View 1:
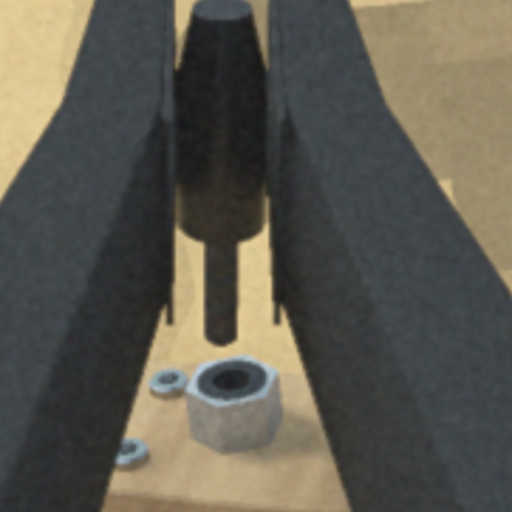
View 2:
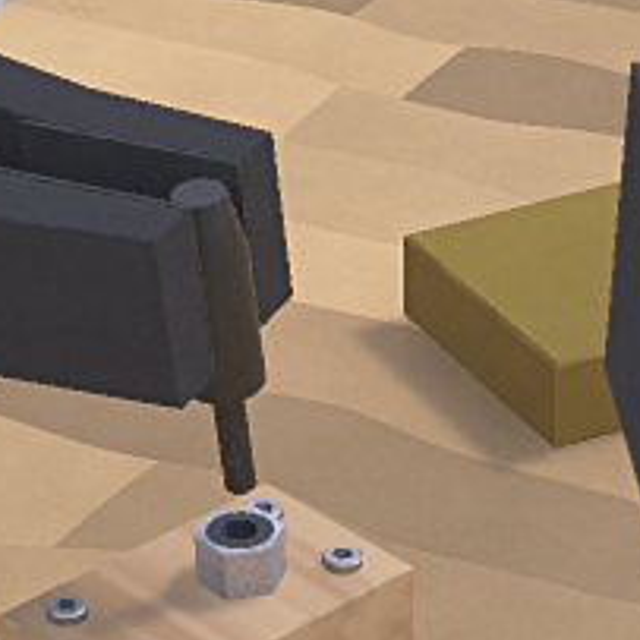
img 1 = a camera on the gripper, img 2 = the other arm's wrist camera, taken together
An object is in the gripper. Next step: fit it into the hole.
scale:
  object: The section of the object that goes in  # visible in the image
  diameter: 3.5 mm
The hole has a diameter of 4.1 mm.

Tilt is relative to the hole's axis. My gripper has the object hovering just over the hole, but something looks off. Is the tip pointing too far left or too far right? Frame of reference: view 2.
Too far right.
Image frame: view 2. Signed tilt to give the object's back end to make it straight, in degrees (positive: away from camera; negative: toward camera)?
+4°
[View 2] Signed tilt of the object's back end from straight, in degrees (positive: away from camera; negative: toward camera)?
-4°
